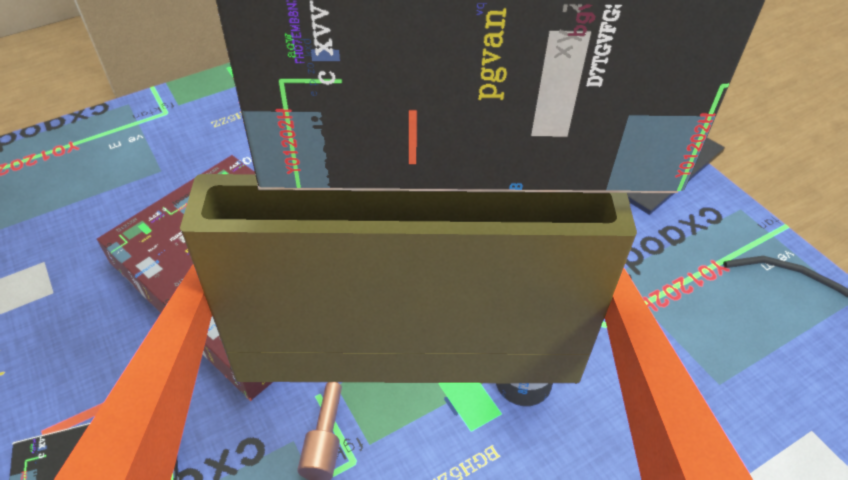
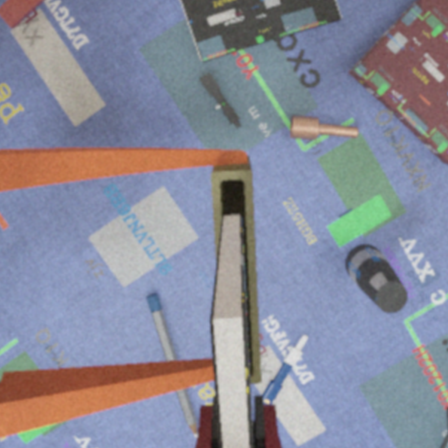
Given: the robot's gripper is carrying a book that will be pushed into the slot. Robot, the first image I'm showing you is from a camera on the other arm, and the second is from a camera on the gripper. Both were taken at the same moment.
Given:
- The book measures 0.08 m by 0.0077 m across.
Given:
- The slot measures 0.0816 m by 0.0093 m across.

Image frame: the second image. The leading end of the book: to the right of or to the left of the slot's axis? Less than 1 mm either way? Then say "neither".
neither

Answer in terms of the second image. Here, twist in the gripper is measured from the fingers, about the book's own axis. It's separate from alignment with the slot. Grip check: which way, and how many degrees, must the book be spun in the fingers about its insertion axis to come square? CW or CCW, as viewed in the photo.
CW 3°

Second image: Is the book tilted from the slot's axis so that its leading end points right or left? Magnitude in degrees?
0°

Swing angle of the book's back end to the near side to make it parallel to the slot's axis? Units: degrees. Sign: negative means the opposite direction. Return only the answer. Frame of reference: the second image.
0

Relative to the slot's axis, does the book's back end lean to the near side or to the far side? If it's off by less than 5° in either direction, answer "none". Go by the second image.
none

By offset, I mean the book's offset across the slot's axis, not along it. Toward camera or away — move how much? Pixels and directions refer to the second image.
11.6 mm toward the camera.

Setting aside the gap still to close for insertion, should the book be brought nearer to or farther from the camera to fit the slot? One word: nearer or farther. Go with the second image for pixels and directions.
nearer

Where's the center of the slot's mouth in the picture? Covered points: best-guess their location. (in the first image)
(410, 203)

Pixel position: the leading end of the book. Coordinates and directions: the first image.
(471, 180)

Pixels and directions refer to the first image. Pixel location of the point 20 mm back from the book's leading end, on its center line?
(479, 95)

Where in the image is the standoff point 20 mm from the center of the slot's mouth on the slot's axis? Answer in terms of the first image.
(411, 126)

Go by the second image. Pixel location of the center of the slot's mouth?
(237, 283)

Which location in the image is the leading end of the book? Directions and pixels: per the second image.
(237, 317)

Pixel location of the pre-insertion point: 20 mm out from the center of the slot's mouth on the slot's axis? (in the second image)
(237, 299)

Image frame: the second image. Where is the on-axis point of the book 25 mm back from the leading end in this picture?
(237, 342)

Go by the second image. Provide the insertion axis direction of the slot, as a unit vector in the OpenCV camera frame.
[-0.04, -0.39, 0.92]

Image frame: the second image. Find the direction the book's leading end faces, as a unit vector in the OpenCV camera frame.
[-0.04, -0.38, 0.92]

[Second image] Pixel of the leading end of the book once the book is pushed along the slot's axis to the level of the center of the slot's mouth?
(237, 311)

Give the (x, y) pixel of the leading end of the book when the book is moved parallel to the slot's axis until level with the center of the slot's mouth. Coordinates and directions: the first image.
(468, 206)
